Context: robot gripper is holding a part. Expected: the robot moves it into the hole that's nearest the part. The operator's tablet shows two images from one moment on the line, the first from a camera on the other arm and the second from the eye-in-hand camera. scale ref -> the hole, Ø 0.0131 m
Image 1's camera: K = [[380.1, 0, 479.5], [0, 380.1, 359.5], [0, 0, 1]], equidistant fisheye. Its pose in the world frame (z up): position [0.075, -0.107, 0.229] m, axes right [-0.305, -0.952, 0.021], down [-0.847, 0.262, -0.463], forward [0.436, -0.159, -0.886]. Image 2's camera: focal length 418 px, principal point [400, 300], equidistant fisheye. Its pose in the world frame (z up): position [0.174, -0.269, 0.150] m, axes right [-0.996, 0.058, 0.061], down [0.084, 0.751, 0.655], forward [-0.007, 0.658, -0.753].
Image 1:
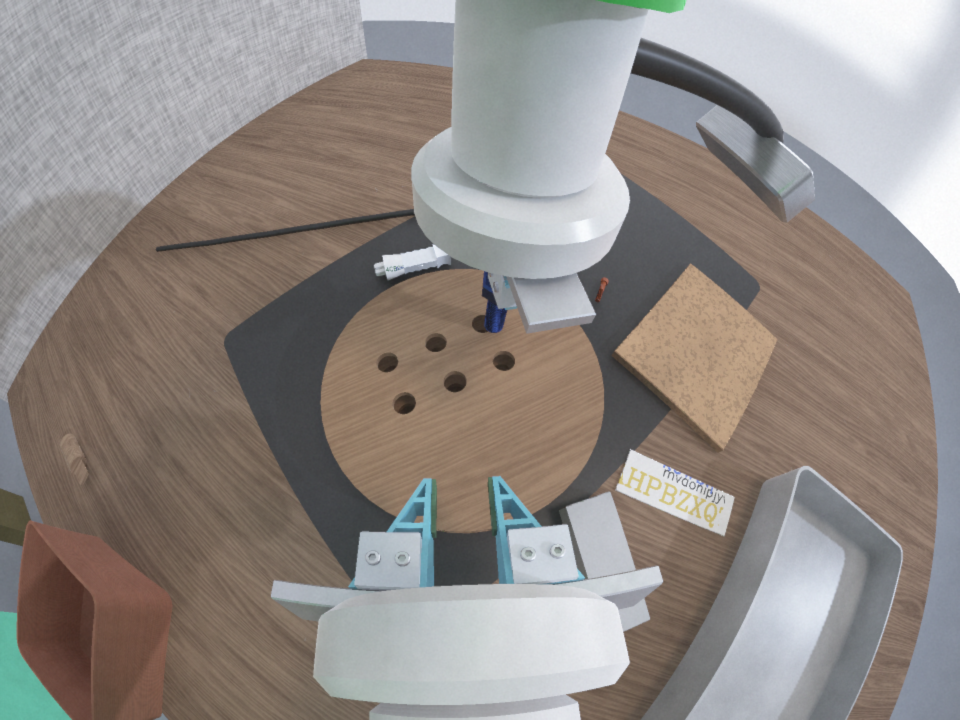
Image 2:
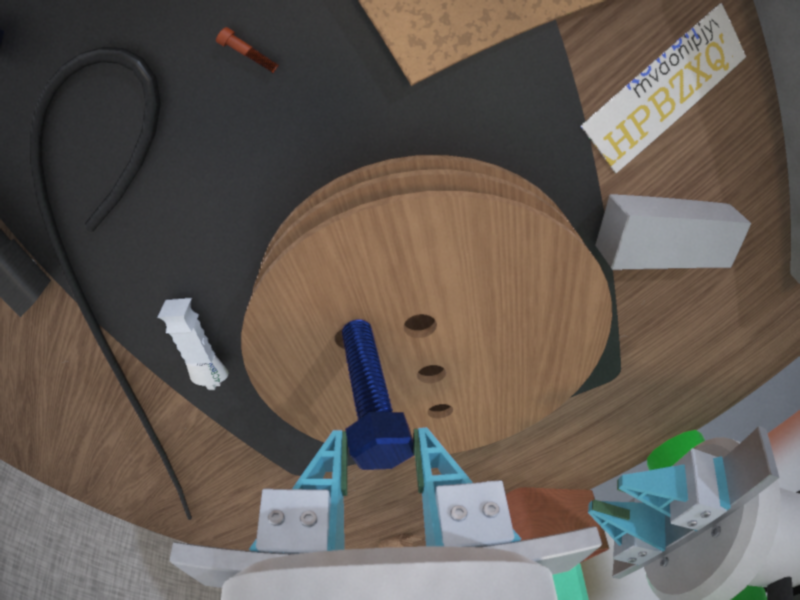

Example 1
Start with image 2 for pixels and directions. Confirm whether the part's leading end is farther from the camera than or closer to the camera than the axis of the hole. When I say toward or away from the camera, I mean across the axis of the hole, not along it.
Closer
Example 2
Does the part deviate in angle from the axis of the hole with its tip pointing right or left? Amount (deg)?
9 degrees left
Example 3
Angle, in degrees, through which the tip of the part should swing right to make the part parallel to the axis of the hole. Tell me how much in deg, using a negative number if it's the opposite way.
9
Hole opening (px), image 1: [482, 323]
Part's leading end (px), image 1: [493, 324]
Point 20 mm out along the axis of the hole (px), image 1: [483, 304]
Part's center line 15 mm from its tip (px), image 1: [495, 313]
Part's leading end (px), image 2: [356, 329]
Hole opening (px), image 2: [350, 339]
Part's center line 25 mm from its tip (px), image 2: [367, 380]
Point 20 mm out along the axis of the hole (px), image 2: [349, 378]
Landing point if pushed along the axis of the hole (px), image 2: [356, 327]
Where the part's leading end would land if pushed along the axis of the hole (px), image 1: [493, 325]
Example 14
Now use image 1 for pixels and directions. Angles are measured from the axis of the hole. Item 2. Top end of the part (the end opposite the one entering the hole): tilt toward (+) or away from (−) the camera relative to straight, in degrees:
9°
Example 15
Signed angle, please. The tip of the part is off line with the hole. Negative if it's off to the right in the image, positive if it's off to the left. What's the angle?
2°
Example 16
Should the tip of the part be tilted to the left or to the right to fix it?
The tip should be tilted to the right.
